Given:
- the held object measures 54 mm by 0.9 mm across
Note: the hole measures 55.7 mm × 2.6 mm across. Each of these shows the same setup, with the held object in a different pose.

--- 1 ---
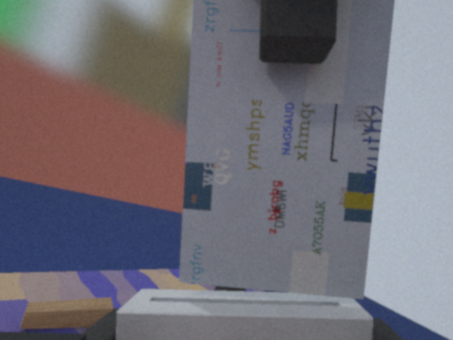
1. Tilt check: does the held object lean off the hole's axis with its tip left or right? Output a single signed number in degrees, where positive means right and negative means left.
-3

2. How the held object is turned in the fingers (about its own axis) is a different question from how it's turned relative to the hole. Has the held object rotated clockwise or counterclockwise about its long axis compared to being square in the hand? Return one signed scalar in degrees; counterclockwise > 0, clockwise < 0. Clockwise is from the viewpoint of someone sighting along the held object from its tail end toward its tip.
-3

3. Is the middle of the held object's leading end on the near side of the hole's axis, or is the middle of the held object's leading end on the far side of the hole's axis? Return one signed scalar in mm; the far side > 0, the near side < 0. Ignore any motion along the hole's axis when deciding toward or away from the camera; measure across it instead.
0.6

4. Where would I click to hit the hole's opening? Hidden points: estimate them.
[245, 301]

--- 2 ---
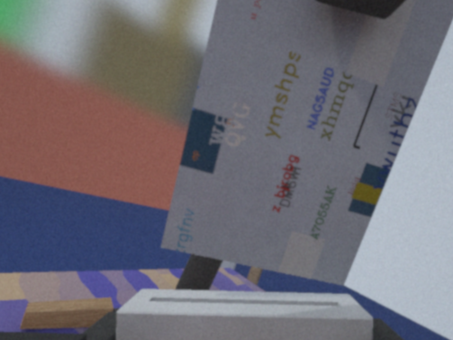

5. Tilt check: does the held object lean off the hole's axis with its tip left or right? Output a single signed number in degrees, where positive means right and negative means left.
-15

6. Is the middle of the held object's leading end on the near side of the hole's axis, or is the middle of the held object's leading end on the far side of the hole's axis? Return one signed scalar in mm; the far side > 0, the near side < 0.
-2.3

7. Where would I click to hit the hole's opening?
[245, 301]

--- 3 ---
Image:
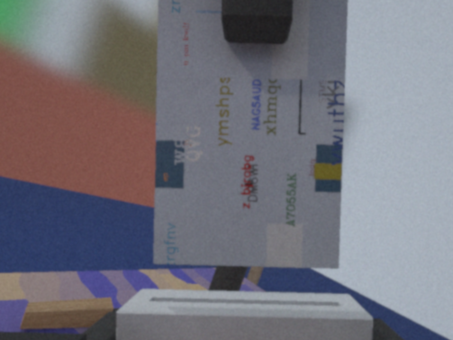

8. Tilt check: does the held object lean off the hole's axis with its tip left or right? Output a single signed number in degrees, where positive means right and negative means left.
0

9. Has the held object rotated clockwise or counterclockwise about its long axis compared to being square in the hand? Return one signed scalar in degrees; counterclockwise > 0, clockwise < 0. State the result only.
0

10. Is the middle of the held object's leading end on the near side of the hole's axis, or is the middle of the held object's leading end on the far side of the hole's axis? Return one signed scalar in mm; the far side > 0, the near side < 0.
0.0

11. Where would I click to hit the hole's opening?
[245, 301]

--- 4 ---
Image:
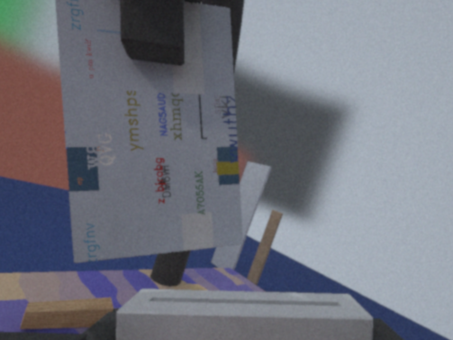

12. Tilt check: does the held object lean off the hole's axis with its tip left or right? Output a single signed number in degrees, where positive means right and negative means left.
5

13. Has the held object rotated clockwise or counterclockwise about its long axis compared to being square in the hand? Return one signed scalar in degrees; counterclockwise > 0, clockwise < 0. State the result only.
0

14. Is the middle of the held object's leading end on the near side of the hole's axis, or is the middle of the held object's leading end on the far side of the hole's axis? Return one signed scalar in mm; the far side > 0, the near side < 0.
16.2

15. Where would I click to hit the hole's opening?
[245, 301]

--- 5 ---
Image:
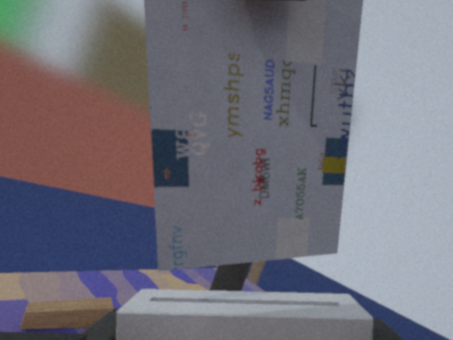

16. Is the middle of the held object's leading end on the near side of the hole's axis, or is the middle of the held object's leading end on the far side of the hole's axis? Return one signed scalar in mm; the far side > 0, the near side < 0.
0.2

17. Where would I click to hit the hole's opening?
[245, 301]

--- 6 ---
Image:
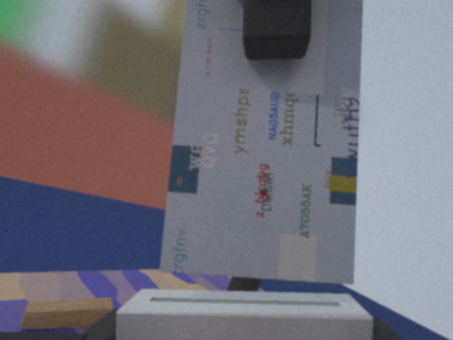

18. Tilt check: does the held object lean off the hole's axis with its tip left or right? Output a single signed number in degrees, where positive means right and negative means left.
-2

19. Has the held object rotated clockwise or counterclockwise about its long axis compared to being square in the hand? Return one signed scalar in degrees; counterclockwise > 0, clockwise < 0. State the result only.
5

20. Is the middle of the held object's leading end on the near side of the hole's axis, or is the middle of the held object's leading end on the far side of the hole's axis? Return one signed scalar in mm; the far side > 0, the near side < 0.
-3.1

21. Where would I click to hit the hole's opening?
[245, 301]

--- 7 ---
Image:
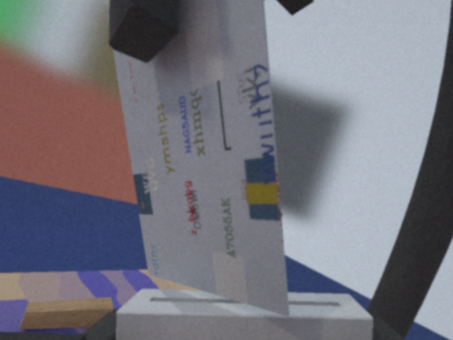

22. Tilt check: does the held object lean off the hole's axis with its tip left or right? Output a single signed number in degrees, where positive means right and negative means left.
8

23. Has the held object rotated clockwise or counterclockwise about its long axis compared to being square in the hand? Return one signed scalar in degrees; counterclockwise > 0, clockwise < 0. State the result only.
11

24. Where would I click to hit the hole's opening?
[245, 301]

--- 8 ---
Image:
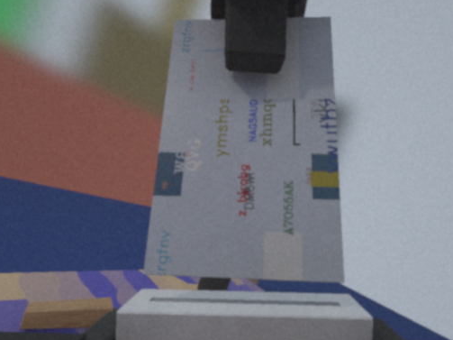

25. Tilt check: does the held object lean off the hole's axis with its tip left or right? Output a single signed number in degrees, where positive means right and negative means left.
-1

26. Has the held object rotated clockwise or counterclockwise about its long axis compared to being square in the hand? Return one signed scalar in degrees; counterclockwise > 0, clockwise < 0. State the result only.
-7

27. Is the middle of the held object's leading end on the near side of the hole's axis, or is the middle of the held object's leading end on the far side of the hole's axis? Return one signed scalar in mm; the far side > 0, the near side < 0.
-5.5

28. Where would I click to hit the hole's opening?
[245, 301]
